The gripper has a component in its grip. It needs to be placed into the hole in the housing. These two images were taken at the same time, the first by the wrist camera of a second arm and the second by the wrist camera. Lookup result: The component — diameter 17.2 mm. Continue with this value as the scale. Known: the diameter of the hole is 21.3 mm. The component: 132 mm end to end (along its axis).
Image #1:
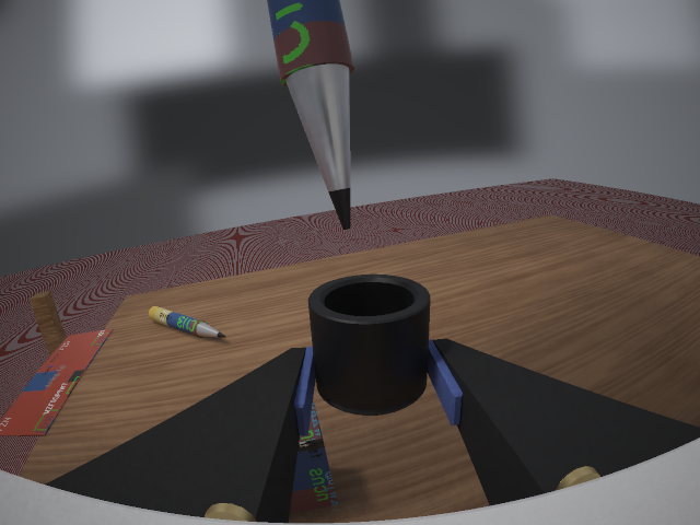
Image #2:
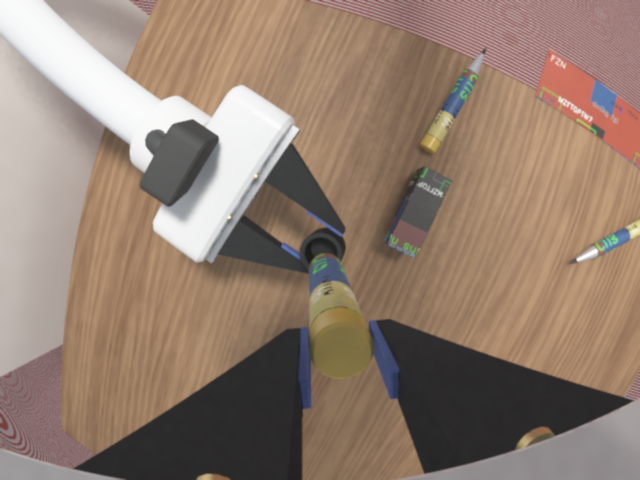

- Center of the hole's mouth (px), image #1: (369, 294)
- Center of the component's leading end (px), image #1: (346, 229)
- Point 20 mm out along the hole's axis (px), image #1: (365, 210)
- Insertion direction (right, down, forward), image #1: [0.05, 0.96, 0.29]
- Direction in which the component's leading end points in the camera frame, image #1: [0.19, 0.97, 0.15]
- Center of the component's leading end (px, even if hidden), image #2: (323, 255)
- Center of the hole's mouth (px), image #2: (320, 254)
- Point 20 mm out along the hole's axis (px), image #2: (315, 261)
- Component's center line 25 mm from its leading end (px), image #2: (324, 264)
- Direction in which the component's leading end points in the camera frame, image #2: [-0.03, -0.12, 0.99]
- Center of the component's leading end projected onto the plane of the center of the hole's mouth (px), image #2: (326, 250)
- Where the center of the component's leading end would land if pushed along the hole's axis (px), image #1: (350, 292)
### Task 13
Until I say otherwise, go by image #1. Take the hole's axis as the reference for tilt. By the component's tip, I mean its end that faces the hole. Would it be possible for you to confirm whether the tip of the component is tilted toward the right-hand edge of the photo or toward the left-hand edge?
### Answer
It is tilted toward the right-hand edge.
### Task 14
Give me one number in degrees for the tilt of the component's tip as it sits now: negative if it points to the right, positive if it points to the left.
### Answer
-8°
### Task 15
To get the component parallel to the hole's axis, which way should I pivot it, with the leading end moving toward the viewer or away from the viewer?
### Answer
Away
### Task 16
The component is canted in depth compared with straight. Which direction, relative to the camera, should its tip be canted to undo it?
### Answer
Away from the camera
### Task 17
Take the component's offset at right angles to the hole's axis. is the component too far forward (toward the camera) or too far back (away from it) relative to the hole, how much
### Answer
too far back, 1.8 mm
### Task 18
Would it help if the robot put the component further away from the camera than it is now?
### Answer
No
